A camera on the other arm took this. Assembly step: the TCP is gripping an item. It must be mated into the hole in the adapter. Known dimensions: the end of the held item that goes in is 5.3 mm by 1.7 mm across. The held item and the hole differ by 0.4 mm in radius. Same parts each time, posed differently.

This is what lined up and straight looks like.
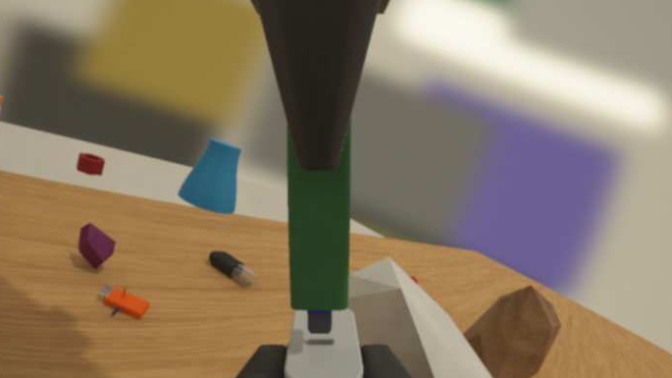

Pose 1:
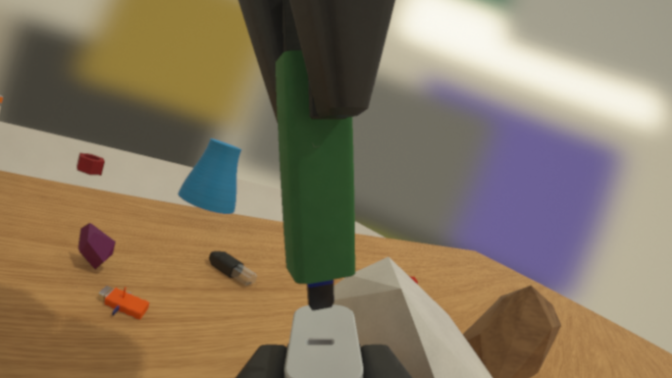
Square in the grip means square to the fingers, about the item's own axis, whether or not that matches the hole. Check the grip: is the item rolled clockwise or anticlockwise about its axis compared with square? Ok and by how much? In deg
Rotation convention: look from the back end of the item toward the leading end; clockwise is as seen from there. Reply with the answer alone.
5.3° clockwise
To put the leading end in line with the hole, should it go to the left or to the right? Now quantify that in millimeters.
0.3 mm left
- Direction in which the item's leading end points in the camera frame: [0.04, 0.98, 0.21]

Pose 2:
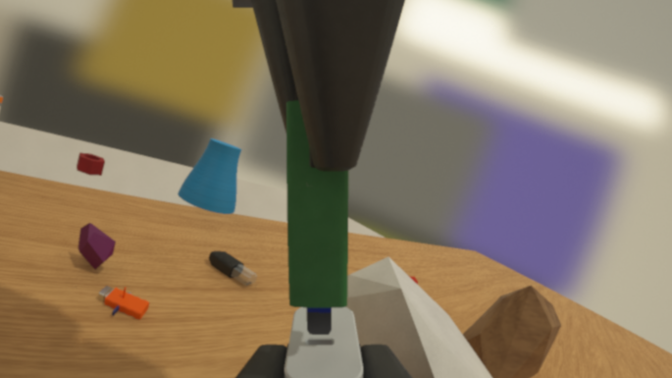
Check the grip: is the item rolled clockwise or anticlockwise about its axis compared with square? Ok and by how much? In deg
16.4° clockwise
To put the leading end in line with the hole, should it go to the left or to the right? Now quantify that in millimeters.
0.1 mm right
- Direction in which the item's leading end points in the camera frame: [0.00, 0.99, 0.10]

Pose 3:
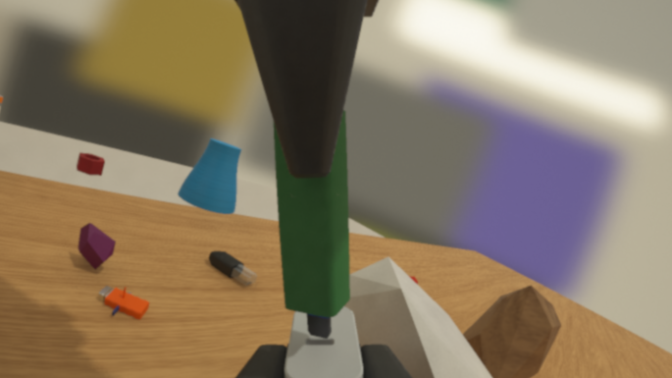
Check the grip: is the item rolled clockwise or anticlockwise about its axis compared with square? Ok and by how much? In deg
25.0° clockwise
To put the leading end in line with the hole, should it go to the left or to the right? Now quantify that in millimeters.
0.0 mm
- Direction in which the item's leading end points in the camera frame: [0.04, 0.98, 0.19]

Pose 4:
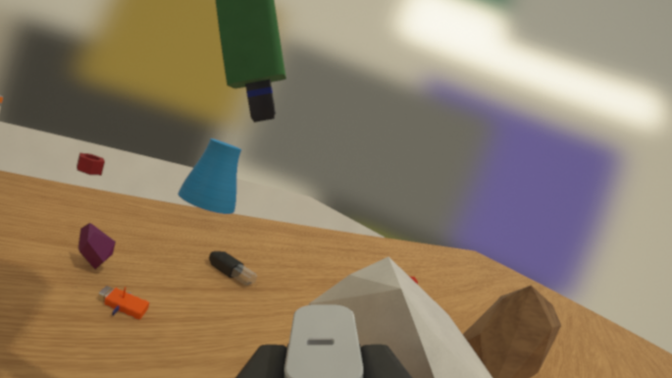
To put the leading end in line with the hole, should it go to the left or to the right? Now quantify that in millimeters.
10.9 mm right
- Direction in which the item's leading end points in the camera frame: [0.15, 0.95, 0.27]

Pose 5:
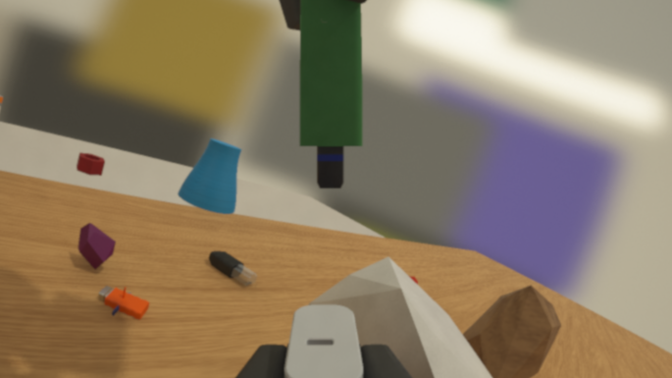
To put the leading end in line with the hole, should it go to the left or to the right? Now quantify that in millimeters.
2.2 mm left
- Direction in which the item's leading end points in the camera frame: [0.00, 0.98, 0.18]

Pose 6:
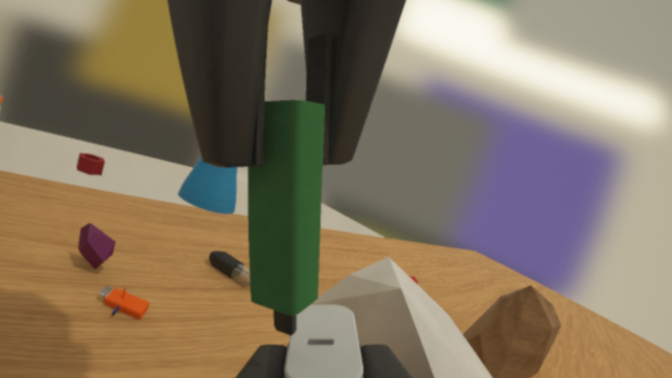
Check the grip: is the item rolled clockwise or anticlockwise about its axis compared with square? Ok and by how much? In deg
21.7° anticlockwise
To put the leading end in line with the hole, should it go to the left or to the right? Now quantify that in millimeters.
7.6 mm right
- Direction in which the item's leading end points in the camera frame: [-0.04, 0.98, 0.21]

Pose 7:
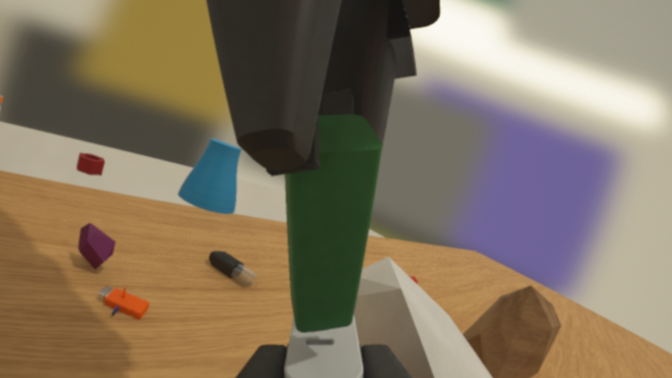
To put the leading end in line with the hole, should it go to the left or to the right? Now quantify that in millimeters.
0.0 mm
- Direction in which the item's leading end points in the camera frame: [-0.04, 0.77, 0.63]
